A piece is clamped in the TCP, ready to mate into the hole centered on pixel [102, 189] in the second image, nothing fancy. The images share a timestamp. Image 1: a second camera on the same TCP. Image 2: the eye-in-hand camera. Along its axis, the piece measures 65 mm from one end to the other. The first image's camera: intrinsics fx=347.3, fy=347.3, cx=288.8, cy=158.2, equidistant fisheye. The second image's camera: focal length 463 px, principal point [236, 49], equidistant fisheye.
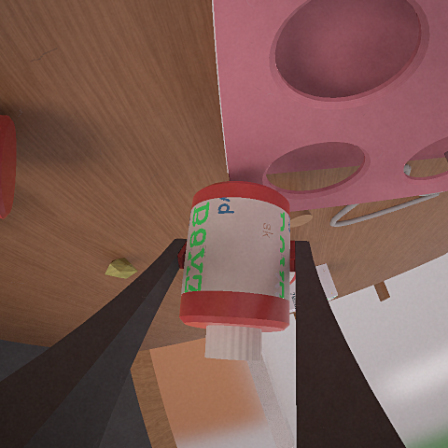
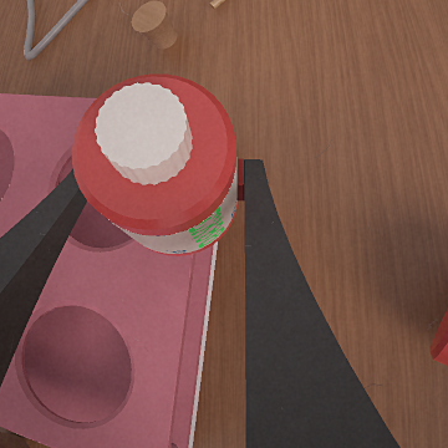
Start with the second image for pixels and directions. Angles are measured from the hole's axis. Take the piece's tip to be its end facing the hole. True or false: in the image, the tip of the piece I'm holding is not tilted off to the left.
False

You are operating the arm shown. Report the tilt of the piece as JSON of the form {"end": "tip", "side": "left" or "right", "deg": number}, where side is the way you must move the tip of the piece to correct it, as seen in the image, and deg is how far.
{"end": "tip", "side": "right", "deg": 9.1}

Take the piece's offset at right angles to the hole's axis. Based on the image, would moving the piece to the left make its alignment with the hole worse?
No

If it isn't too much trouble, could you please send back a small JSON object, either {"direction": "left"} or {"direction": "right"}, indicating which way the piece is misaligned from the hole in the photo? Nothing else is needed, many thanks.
{"direction": "right"}

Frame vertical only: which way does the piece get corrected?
Toward the top

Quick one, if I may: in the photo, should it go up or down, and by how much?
Up, 7.1 mm

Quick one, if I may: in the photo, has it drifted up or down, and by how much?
Down, 7.1 mm
